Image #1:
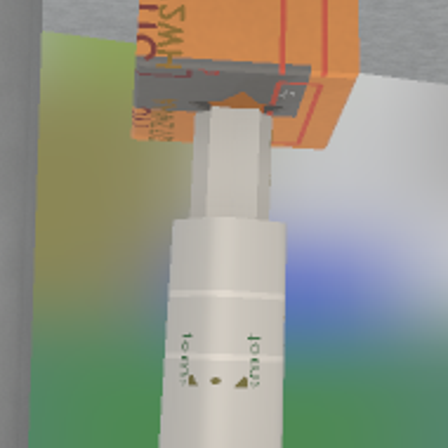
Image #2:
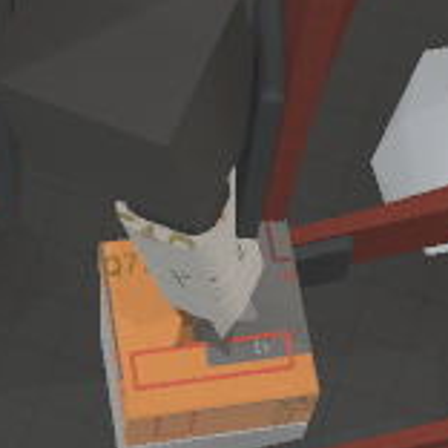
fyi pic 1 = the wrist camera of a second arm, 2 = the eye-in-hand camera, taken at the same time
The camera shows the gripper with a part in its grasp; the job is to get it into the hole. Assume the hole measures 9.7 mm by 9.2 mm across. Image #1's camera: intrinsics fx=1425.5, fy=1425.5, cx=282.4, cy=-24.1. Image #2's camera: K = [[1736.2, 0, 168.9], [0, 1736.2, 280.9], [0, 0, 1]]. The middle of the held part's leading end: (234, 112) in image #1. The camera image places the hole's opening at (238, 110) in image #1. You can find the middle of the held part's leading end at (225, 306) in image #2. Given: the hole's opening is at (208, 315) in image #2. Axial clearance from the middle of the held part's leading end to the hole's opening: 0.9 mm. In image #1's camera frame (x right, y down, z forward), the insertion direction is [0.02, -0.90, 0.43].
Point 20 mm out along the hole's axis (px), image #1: (231, 311)
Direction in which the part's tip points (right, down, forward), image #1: [0.03, -0.97, 0.26]
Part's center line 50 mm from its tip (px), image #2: (150, 130)
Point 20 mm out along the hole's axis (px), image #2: (218, 250)
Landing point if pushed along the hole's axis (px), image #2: (225, 309)
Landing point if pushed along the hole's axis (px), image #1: (234, 103)
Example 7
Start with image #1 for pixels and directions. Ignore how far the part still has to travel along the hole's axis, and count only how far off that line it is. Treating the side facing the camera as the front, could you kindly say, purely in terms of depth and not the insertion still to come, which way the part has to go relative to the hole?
Toward the back
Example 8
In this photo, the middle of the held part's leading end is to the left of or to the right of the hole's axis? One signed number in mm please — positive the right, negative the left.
-0.4
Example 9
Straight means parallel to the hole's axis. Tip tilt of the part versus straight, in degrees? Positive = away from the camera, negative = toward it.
-11.0°
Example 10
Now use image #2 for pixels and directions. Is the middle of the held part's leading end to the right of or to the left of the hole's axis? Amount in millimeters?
Right, 1.7 mm
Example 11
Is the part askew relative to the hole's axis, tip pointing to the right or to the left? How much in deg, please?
Right, 10.3°
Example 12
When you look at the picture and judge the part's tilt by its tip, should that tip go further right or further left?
The tip should go further left.
